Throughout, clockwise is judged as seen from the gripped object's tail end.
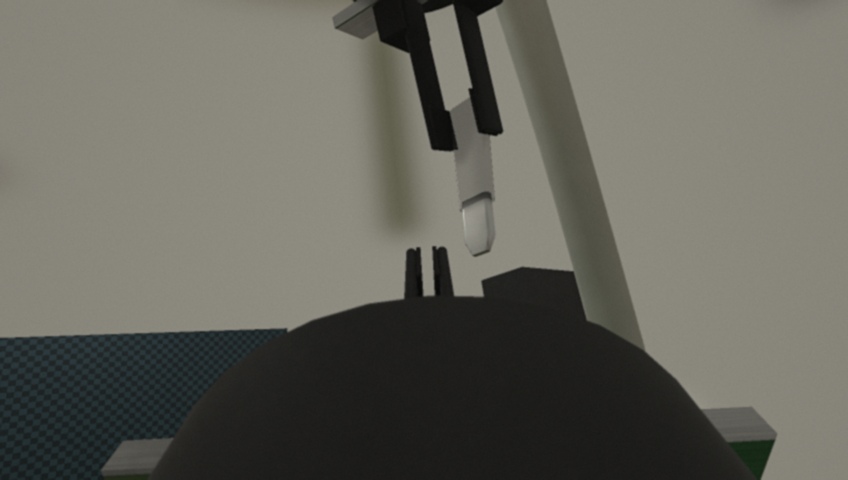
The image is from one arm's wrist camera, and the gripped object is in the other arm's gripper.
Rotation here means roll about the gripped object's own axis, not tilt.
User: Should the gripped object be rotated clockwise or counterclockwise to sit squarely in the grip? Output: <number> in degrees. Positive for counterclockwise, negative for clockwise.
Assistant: 9
